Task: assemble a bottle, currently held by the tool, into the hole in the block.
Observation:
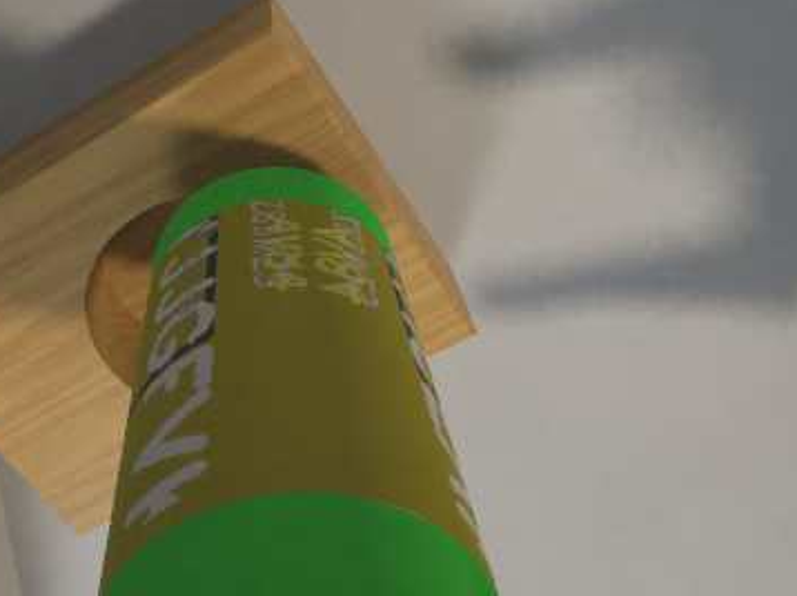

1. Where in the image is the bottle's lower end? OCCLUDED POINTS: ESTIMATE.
[273, 269]
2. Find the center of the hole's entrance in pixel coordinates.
[217, 310]
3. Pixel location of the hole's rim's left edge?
[85, 311]
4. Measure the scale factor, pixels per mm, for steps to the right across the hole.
4.7
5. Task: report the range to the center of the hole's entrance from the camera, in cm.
19.4 cm
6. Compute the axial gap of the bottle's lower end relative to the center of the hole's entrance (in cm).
0.70 cm
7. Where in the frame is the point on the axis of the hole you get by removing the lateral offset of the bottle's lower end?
[216, 330]
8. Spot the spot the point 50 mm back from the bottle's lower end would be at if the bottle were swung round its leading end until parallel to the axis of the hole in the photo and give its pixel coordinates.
[286, 460]
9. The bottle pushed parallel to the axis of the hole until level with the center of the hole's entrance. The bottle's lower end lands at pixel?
[272, 250]
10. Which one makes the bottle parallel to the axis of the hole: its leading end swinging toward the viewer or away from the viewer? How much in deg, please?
0°
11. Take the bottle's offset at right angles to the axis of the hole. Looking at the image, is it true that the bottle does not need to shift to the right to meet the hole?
Yes
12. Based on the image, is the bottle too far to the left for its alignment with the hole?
No
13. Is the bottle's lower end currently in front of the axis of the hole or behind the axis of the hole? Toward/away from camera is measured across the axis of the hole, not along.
In front
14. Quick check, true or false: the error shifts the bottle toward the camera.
True
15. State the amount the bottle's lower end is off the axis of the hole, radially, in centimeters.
1.88 cm
